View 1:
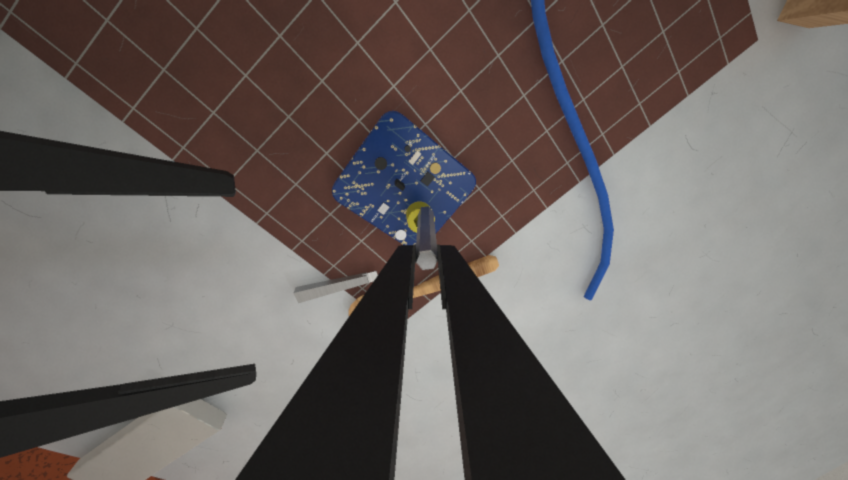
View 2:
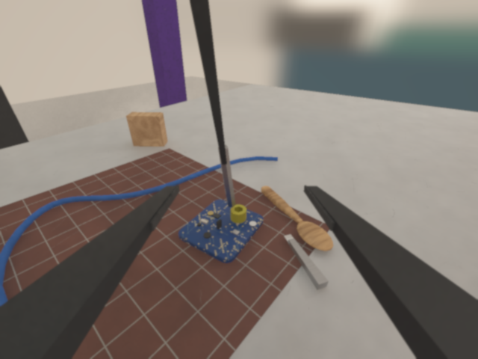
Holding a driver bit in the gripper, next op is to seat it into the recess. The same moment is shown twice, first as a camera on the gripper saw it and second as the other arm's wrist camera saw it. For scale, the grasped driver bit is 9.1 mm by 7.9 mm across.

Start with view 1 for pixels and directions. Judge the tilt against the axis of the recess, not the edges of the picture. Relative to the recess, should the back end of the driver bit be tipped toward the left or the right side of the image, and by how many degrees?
Toward the right side, 5 degrees

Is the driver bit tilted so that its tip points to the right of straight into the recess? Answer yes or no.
yes

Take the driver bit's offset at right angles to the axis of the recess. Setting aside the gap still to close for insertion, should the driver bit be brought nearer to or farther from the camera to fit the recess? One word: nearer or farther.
farther

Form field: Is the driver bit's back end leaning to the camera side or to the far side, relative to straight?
The back end leans 8° to the camera side.

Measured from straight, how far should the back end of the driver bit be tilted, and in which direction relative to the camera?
8°, away from the camera

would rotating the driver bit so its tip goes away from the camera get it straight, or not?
no

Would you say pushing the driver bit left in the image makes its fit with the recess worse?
No

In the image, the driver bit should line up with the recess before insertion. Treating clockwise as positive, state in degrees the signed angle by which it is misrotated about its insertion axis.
-17°

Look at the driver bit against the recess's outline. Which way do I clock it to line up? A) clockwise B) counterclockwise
A
